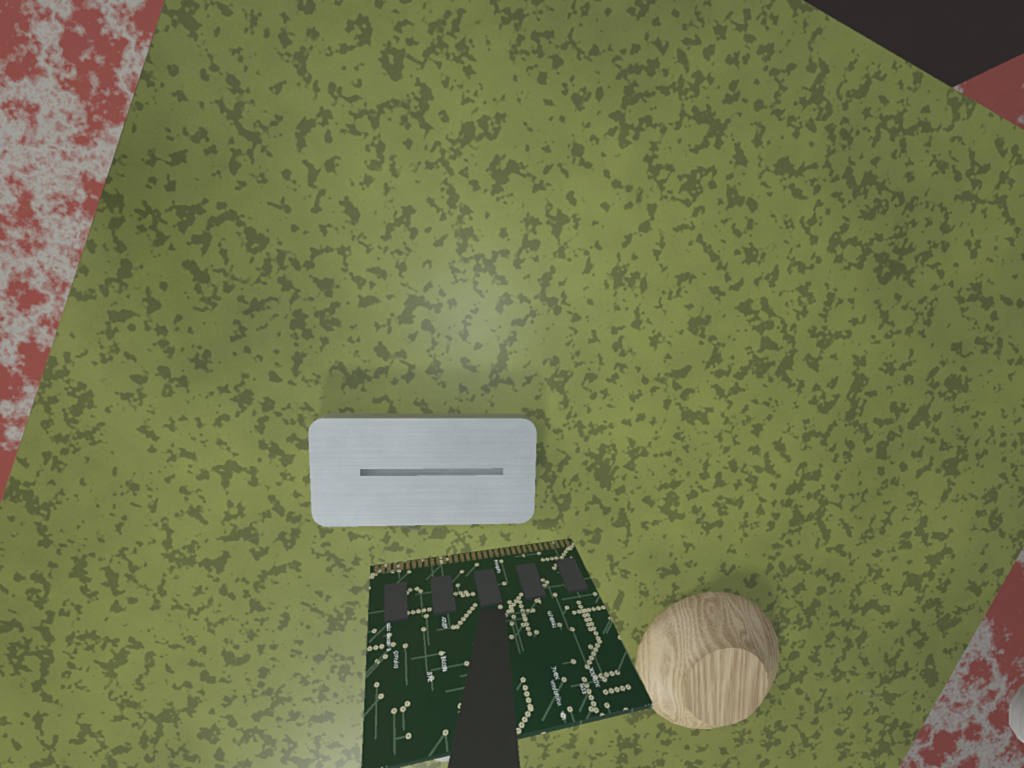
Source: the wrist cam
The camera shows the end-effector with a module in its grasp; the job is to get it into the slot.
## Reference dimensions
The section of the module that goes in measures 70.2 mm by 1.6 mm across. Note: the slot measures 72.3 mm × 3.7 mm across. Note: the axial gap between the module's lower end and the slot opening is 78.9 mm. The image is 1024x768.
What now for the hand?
Swing the module's rear end 11° left and 15° to the near side, pivoting on its leading end. Shift the module 21.4 mm left. Then guide it straight in.

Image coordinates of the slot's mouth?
(432, 472)

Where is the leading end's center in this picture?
(475, 552)

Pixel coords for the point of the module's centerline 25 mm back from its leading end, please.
(489, 613)

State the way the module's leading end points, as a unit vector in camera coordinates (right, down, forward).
[-0.23, -0.41, 0.88]

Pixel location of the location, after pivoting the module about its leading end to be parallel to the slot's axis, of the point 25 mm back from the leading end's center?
(476, 594)

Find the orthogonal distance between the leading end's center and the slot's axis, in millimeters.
21.4
